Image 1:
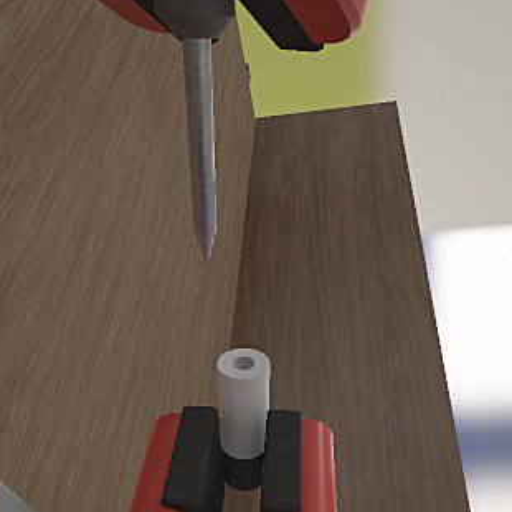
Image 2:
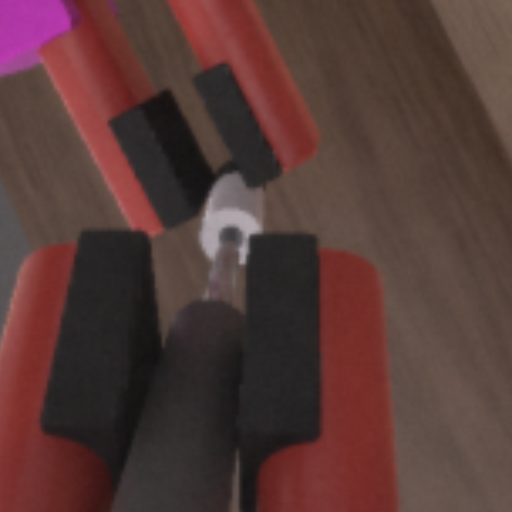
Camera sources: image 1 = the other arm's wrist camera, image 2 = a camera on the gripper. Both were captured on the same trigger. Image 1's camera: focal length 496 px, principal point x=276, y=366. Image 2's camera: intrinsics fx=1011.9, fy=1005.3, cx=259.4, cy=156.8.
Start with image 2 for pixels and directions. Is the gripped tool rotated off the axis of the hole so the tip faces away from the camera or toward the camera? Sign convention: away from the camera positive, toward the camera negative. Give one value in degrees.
0
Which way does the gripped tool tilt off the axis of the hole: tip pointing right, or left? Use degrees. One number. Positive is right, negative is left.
1
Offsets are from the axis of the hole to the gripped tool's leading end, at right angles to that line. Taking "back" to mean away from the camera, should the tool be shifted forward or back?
back
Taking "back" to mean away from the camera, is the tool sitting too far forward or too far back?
too far forward
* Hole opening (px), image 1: x=243, y=363
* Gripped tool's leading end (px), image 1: x=206, y=260
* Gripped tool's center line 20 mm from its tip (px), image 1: x=199, y=90
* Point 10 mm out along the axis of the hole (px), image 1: x=242, y=310
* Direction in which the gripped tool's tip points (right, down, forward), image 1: [-0.04, 0.80, 0.60]
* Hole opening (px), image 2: x=231, y=237
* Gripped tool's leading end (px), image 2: x=230, y=242
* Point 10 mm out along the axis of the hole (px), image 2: x=227, y=263
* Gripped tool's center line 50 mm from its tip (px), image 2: x=180, y=472
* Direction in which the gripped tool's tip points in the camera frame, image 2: [0.05, -0.26, 0.96]
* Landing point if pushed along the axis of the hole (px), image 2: x=238, y=191
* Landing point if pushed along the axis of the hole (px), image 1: x=214, y=382
